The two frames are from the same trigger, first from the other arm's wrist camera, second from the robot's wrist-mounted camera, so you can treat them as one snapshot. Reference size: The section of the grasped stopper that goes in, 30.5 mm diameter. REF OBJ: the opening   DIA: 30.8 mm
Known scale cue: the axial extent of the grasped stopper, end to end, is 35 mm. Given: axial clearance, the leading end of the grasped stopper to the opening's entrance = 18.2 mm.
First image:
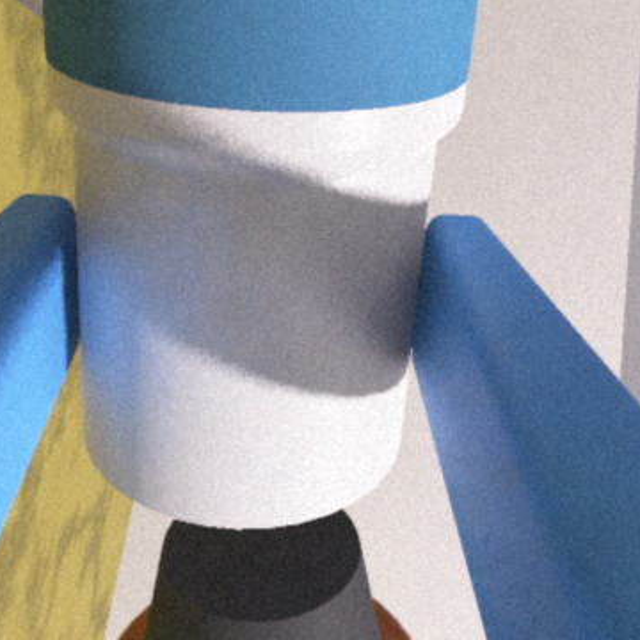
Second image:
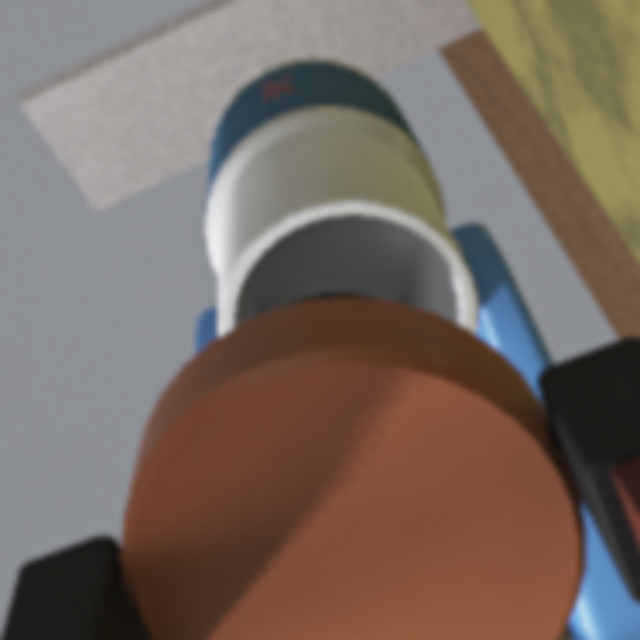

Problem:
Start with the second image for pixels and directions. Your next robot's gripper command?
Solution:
Tilt the grasped stopper's back end 3 degrees to the right, pivoting on its leading end. Shift the grasped stopper 0.0029 m to the right and 0.0011 m further from the camera. Then slide it straight in.
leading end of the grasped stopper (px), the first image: (261, 543)
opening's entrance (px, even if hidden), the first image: (243, 422)
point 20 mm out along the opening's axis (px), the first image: (237, 563)
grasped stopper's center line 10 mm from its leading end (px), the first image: (262, 608)
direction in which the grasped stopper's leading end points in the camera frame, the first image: [0.01, -0.93, -0.37]
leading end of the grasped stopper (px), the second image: (338, 385)
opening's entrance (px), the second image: (349, 324)
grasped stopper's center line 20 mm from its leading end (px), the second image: (345, 478)
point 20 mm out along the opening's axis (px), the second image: (365, 395)
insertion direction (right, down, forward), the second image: [-0.01, -0.31, 0.95]
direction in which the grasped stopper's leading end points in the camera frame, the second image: [0.04, -0.33, 0.94]
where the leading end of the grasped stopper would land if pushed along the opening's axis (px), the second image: (326, 322)
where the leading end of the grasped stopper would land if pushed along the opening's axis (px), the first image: (268, 415)
